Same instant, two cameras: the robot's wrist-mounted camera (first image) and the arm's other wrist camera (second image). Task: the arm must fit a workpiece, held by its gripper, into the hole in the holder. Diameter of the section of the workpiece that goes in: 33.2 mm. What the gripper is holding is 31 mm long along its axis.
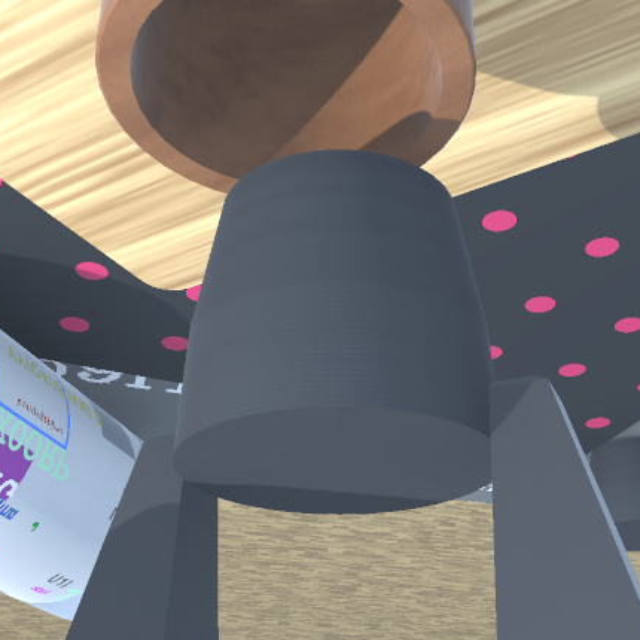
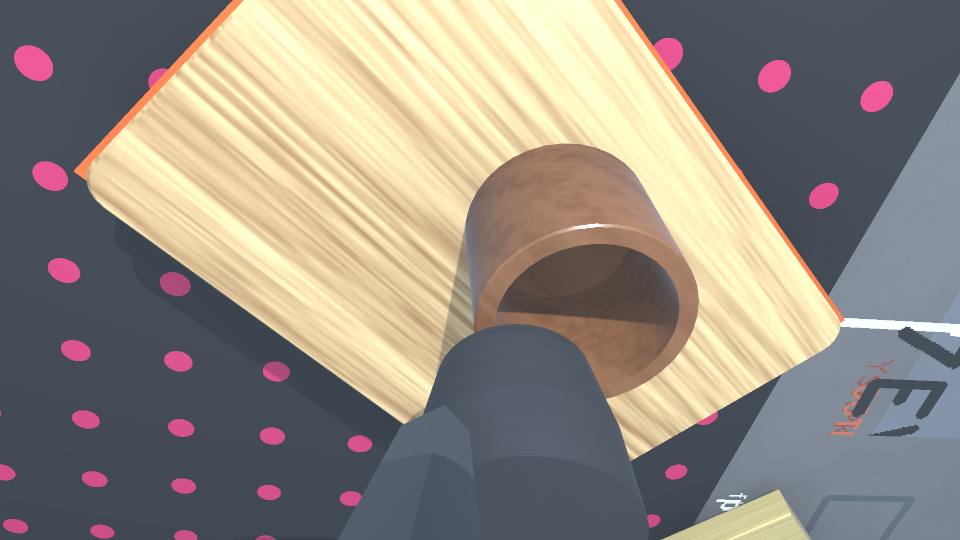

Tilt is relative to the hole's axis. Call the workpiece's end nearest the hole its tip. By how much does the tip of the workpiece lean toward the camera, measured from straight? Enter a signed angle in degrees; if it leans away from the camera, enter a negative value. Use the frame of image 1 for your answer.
4°
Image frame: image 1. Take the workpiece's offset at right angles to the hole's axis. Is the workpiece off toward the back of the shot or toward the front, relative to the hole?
Toward the back
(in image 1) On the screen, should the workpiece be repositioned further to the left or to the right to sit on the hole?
It should be repositioned further to the left.
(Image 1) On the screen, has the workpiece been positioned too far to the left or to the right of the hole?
It has been positioned too far to the right.
